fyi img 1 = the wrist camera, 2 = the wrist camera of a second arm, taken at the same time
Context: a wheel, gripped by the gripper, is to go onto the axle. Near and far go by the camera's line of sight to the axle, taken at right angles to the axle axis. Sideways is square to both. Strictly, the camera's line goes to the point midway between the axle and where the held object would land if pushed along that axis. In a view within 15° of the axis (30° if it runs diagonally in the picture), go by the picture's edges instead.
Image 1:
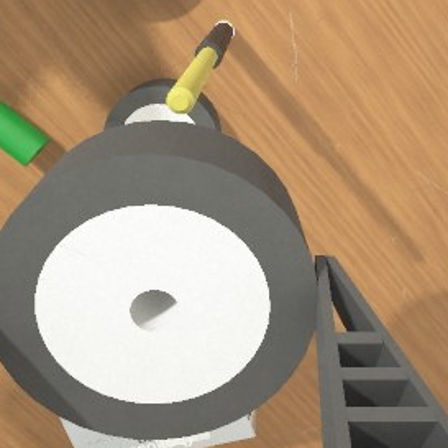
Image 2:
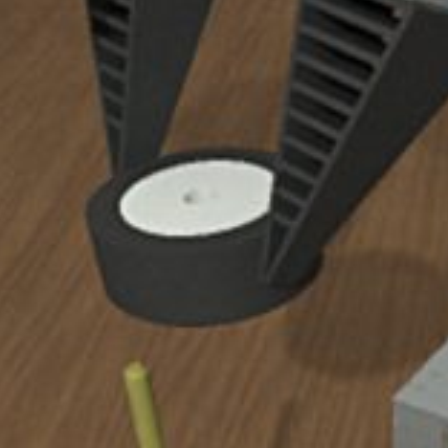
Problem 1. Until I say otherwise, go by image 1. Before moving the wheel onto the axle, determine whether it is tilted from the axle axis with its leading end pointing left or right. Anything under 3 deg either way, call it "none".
Left

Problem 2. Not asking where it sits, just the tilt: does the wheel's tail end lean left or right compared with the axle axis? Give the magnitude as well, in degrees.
Right, 4 deg

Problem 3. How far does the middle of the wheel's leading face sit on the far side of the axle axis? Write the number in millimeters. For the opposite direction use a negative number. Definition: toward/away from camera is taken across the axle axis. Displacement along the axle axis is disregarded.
23.9

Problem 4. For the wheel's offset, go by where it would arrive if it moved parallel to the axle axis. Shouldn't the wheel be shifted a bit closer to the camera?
Yes
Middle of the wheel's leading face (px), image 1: [166, 251]
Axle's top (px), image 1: [179, 102]
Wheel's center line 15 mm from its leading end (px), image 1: [157, 295]
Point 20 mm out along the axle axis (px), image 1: [163, 129]
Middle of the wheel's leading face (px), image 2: [215, 268]
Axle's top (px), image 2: [135, 367]
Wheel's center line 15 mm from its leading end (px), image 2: [204, 213]
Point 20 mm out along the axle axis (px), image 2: [120, 299]
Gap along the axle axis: 17.2 mm
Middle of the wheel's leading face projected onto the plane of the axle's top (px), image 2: [223, 325]
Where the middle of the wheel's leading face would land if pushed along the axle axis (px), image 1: [178, 213]
